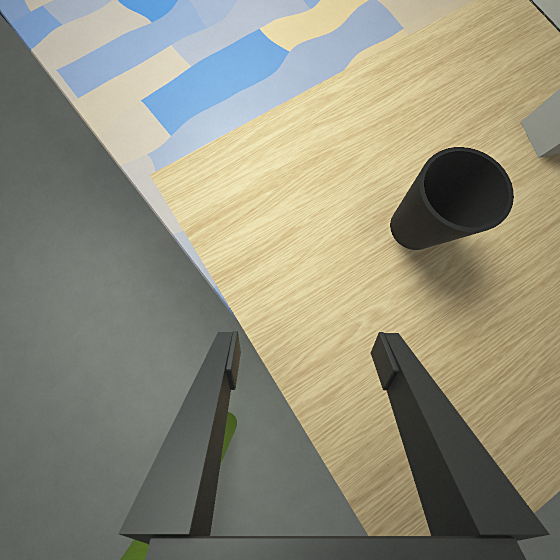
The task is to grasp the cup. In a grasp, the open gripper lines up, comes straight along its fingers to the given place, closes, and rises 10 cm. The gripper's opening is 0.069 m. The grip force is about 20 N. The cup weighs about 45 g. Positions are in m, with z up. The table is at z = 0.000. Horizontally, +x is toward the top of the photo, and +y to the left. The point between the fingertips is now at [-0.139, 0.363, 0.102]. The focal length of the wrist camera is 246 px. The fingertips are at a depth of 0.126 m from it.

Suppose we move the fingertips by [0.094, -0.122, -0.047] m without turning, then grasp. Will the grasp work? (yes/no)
yes

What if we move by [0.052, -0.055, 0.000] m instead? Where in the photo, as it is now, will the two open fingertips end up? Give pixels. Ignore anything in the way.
[341, 245] and [465, 246]

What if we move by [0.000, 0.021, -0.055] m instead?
[222, 337] and [317, 338]

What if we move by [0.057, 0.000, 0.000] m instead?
[242, 236] and [366, 237]

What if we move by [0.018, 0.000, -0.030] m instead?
[247, 309] and [354, 310]
